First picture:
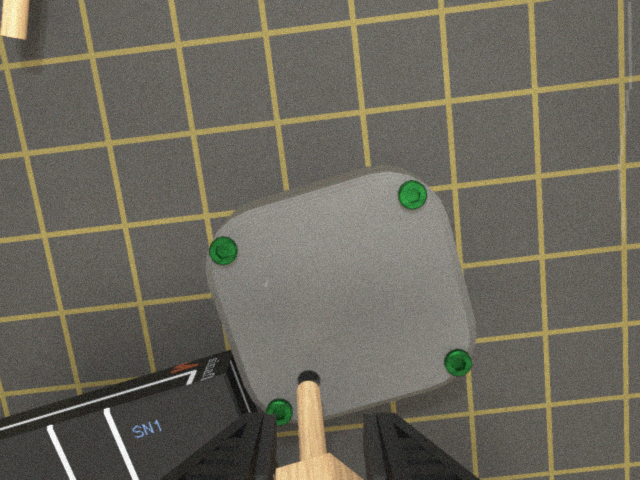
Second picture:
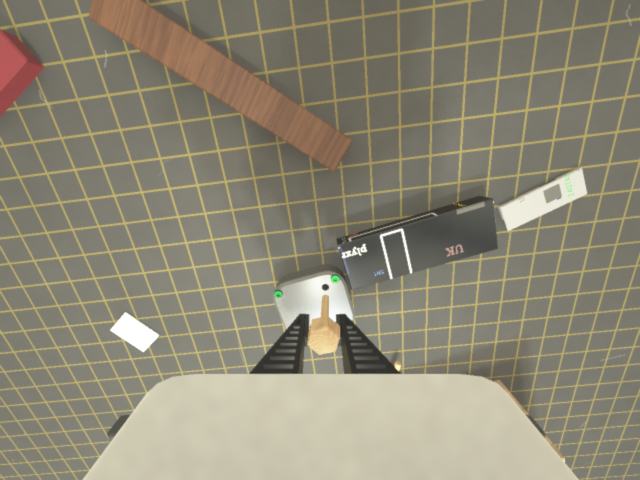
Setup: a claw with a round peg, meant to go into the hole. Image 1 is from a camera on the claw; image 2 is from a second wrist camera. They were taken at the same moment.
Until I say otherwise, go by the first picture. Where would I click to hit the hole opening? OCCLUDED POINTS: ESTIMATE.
(308, 381)
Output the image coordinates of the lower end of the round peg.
(308, 391)
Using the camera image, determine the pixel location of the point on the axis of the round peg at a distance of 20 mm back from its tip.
(313, 456)
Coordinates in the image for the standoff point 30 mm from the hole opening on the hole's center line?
(305, 470)
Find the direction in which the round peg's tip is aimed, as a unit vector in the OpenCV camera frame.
[-0.06, -0.27, 0.96]
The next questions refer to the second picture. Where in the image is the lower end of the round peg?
(325, 297)
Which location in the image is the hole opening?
(325, 287)
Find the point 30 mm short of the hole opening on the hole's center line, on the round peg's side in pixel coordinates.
(327, 316)
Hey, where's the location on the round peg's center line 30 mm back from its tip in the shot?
(323, 329)
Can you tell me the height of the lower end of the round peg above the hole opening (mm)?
8.4 mm
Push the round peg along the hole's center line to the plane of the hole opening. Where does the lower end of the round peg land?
(325, 290)
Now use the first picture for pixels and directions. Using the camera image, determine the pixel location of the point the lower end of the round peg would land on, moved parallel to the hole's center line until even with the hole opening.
(309, 371)
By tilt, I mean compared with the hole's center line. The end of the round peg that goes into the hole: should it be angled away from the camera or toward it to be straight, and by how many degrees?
Away from the camera, 2.4°
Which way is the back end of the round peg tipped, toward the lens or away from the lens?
Away from the lens
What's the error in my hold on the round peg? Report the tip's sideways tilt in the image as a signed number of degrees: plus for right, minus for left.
-3.3°
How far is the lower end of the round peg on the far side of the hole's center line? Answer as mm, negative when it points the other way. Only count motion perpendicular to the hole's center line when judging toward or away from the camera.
-2.2
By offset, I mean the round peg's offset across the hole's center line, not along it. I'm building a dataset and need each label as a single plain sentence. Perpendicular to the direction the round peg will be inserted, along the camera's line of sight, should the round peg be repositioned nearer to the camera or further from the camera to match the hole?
It should be repositioned further from the camera.
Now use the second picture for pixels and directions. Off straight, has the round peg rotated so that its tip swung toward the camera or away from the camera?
Away from the camera
